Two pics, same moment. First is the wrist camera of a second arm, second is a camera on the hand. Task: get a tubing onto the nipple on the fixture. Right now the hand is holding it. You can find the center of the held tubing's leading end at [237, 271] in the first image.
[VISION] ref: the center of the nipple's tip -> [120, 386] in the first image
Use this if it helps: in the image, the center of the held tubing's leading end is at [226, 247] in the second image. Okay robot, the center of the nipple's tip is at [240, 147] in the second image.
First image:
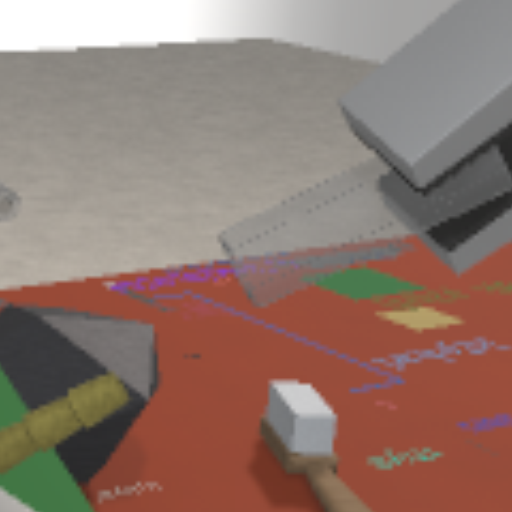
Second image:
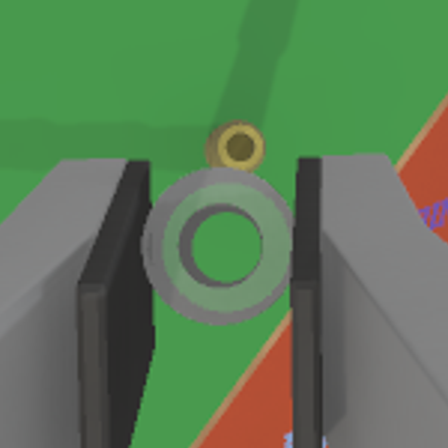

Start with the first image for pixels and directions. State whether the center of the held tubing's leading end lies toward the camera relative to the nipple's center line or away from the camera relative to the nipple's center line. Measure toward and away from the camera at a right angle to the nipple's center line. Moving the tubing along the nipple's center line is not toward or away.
away
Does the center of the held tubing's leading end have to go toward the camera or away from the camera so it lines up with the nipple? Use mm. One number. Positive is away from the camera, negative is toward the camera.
-7.2
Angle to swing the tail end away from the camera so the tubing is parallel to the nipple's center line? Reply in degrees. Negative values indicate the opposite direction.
-1
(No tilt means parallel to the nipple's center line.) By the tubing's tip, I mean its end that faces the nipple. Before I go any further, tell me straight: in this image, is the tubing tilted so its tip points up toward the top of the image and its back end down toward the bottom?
Yes
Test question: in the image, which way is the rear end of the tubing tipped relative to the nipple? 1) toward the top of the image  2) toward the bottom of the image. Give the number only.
2
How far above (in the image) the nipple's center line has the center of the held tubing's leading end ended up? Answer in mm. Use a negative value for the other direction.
+5.9
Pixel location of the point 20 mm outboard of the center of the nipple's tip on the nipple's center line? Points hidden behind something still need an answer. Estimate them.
[253, 314]
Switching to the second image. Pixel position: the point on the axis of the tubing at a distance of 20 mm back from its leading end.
[223, 246]
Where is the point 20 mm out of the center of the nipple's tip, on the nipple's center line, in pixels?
[249, 144]
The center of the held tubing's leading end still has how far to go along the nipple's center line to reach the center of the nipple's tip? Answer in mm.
20.4 mm
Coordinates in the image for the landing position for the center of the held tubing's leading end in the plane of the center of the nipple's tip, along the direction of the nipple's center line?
[219, 240]
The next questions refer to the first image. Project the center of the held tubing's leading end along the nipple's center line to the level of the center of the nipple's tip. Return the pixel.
[107, 343]
